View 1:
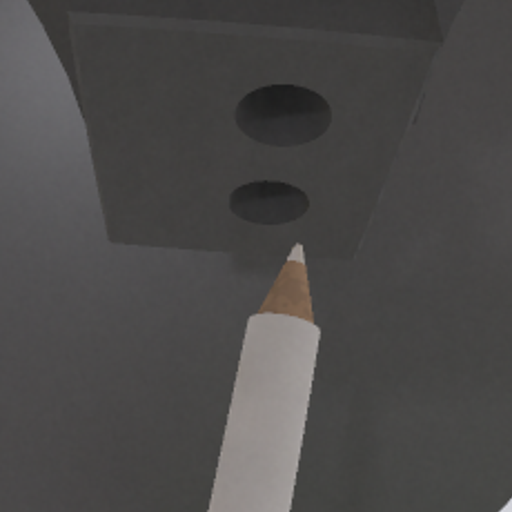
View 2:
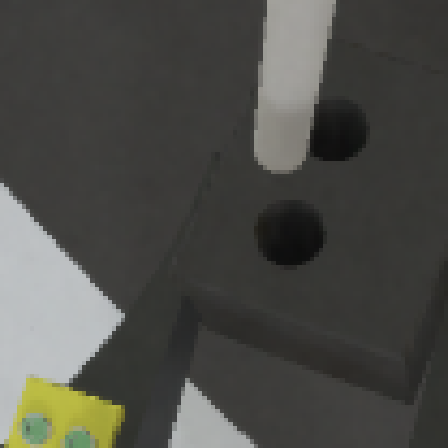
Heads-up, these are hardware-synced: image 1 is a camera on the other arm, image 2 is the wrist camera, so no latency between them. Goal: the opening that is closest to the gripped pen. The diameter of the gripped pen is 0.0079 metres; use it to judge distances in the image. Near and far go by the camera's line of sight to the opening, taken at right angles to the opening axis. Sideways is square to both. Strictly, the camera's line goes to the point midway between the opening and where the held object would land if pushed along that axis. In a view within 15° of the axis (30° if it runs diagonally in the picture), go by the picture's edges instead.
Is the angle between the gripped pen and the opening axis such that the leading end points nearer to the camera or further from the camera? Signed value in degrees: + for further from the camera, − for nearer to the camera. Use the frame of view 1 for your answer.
-3
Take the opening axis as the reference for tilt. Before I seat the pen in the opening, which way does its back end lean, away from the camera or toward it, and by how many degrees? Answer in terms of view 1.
Away from the camera, by 3 degrees.
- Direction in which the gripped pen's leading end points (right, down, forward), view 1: [0.17, -0.80, 0.57]
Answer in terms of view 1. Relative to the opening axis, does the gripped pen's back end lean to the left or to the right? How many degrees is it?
9 degrees left
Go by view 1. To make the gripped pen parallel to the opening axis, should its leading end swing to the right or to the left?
Left
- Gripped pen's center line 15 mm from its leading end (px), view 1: [276, 369]
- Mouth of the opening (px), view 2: [290, 232]
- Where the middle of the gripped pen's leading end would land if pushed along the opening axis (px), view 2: [287, 201]
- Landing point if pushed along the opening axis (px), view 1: [298, 142]
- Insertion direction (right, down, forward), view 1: [0.01, -0.78, 0.62]
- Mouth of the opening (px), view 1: [283, 117]
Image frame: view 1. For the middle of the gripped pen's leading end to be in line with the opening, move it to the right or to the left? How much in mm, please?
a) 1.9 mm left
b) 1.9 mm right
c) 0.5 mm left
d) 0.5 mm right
a
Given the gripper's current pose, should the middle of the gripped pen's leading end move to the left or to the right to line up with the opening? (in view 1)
Left
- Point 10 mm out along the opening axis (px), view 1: [282, 185]
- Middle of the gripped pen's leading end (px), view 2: [277, 171]
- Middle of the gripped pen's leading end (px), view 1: [298, 245]
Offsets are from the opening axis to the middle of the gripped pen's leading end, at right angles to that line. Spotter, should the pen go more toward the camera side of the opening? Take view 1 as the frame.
Yes
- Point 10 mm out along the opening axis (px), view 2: [283, 213]
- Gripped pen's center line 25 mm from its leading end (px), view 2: [285, 109]
